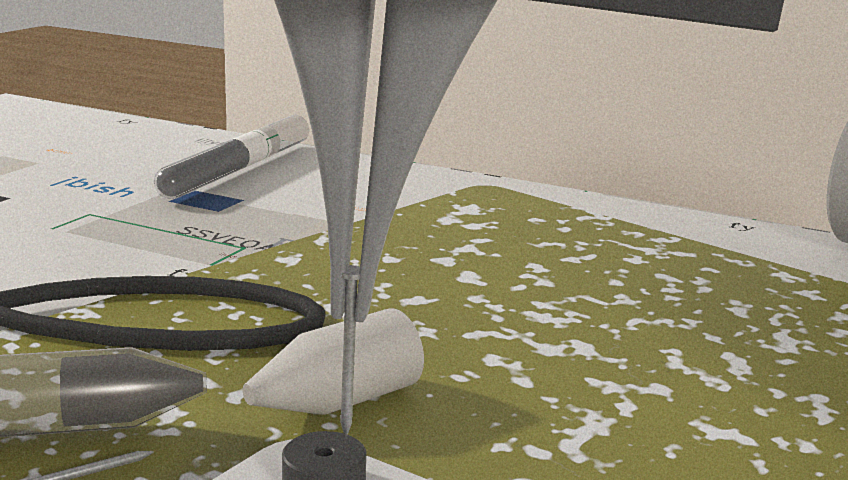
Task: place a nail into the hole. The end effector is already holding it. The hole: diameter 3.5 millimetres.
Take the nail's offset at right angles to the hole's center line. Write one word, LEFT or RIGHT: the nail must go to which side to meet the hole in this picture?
LEFT

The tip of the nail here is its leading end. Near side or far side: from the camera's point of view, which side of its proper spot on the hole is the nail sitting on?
Far side

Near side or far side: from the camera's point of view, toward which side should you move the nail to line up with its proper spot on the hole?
Near side
